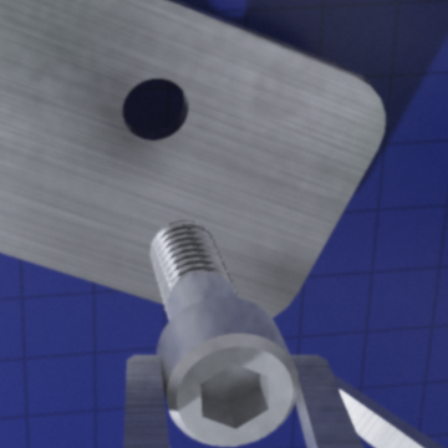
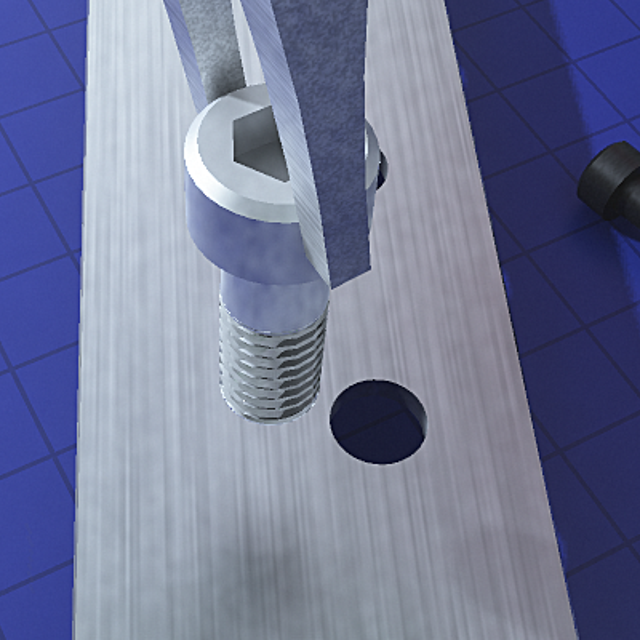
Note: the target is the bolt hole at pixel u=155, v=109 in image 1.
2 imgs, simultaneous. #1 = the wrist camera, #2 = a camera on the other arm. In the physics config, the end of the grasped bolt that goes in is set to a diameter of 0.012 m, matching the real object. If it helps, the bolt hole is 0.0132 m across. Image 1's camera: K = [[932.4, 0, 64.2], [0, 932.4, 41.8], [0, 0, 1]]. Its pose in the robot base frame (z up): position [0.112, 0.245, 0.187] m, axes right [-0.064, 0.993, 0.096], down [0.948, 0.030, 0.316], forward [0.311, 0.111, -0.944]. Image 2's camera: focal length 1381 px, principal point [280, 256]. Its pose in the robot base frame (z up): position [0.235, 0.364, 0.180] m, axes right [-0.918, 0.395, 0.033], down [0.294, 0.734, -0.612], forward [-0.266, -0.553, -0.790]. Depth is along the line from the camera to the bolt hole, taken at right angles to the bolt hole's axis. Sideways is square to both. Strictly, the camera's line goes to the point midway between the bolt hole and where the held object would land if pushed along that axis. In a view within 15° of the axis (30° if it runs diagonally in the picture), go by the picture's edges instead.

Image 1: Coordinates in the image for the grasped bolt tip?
[182, 248]
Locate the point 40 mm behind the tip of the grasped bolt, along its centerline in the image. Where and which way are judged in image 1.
[234, 395]
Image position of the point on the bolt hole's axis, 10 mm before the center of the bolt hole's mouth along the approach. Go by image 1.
[165, 130]
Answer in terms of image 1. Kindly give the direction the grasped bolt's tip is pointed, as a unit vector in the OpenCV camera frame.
[-0.06, -0.30, 0.95]
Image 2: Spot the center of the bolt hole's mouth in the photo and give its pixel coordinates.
[378, 421]
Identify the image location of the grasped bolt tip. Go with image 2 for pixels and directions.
[269, 385]
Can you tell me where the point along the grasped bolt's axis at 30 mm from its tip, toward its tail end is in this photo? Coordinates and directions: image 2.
[279, 213]
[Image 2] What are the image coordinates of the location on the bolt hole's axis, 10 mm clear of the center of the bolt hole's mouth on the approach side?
[385, 380]
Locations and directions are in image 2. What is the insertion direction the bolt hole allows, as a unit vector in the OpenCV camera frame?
[-0.03, 0.61, 0.79]
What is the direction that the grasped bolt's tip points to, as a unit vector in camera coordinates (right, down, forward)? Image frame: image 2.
[-0.04, 0.64, 0.76]
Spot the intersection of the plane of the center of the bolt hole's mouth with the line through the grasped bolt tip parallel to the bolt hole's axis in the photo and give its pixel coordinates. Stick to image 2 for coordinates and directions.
[265, 478]
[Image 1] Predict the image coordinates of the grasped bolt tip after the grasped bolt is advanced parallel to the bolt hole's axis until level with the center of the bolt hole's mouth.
[158, 190]
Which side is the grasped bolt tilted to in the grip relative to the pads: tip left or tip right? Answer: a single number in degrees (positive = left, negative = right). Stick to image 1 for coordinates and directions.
+4.6
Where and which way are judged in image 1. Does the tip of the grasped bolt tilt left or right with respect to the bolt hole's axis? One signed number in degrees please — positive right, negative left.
+1.4
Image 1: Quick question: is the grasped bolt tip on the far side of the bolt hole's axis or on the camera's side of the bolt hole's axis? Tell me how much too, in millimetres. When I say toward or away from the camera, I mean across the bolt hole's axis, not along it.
far side, 16.5 mm
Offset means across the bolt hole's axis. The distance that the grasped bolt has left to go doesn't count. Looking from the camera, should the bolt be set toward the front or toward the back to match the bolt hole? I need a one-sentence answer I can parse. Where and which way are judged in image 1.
It should be set toward the front.
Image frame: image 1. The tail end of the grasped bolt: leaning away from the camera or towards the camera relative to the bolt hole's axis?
towards
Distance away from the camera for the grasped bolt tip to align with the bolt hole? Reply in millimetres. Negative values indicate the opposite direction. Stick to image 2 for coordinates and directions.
+10.7
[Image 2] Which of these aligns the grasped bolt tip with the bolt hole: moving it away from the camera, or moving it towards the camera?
away
